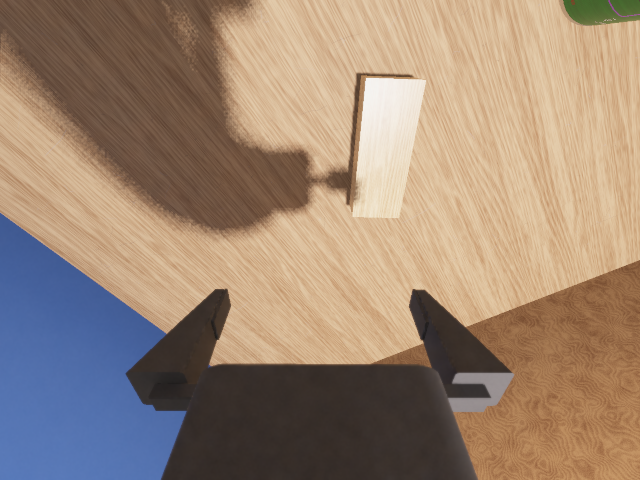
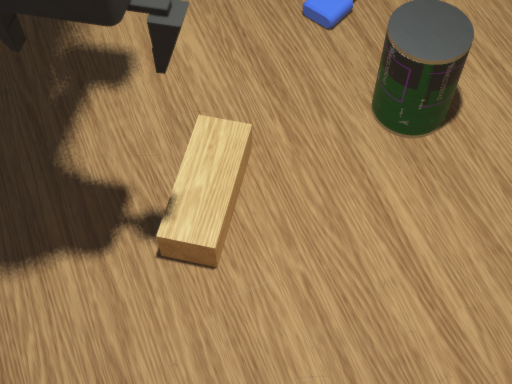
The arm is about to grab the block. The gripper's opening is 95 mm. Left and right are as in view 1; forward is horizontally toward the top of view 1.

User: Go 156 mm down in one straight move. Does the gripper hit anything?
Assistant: No
